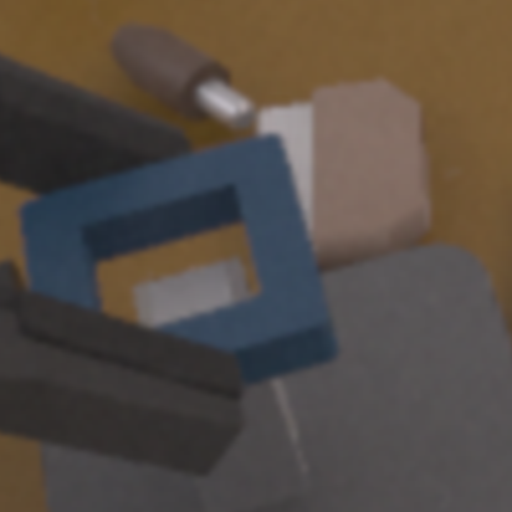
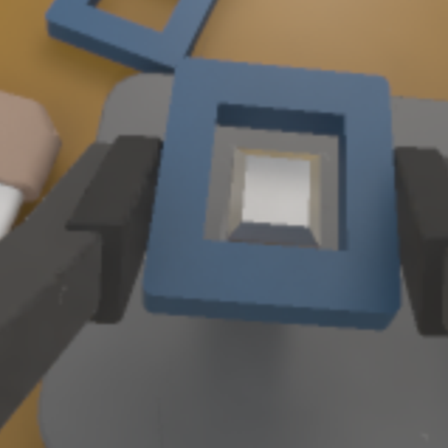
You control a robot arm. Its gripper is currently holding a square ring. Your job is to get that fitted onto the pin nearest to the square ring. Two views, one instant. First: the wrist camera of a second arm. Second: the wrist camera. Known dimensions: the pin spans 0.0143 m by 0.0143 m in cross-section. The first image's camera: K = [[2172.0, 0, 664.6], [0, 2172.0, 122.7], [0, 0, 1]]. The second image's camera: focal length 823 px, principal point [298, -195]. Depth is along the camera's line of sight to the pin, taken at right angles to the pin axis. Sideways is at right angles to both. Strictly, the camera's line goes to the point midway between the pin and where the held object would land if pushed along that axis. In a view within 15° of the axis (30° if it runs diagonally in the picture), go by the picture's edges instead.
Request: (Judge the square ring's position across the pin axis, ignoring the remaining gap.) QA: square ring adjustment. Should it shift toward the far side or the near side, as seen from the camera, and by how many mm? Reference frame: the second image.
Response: Far side, 1.0 mm

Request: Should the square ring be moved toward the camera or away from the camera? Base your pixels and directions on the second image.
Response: away from the camera
